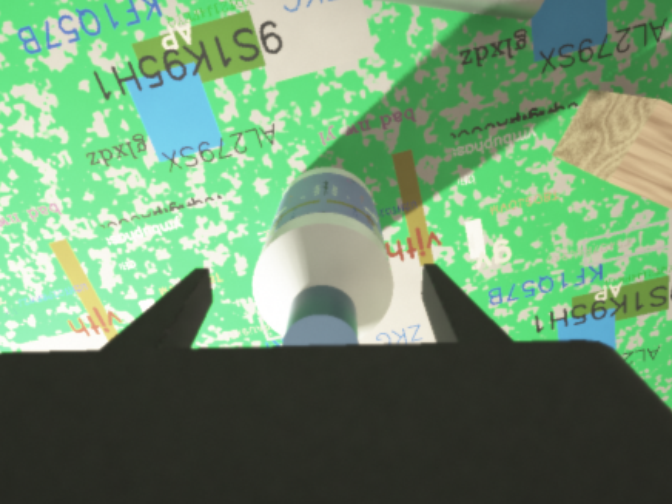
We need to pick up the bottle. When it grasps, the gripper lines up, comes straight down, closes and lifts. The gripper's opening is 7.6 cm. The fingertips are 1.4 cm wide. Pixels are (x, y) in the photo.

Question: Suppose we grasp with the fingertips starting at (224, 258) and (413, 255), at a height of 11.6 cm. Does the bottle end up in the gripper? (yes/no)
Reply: no
